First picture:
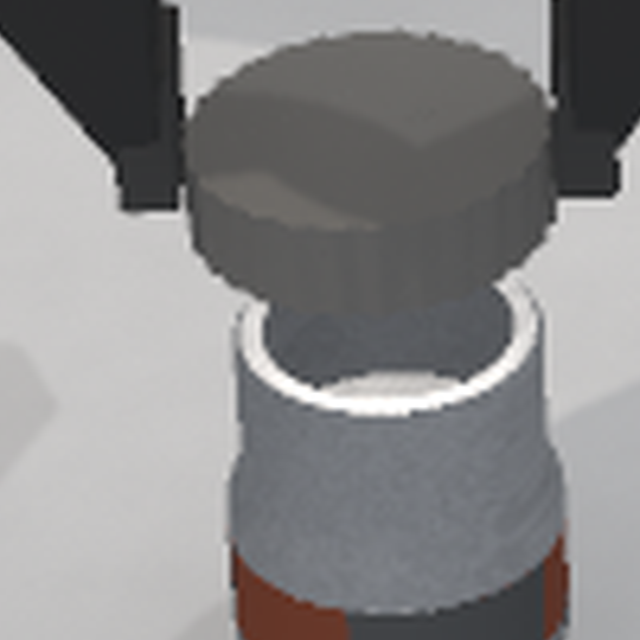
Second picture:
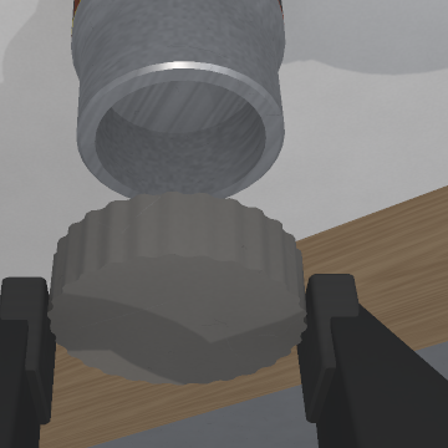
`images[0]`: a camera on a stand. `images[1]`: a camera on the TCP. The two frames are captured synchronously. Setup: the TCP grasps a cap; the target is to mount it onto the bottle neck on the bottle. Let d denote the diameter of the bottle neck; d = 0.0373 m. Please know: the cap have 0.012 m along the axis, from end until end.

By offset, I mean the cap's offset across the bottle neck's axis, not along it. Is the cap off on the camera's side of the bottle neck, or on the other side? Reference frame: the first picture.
the camera's side
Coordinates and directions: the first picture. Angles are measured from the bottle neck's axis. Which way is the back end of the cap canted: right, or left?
It's canted left.
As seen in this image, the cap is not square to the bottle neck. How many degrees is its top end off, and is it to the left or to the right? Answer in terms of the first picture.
2 degrees, to the left
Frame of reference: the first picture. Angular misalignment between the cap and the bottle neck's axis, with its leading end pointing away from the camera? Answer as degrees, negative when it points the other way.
0
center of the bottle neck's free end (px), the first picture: (387, 327)
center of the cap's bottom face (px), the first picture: (373, 213)
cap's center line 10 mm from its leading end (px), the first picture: (367, 140)
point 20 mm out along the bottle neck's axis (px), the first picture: (381, 185)
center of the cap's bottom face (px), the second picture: (176, 270)
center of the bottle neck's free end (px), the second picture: (180, 144)
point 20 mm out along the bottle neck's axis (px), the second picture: (182, 234)
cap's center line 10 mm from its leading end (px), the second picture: (176, 319)
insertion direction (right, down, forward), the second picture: [0.01, -0.85, 0.53]
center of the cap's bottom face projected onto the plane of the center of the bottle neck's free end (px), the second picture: (174, 175)
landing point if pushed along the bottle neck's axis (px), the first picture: (380, 366)
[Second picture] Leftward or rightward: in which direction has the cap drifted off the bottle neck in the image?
Leftward
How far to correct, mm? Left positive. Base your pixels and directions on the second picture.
-1.1 mm
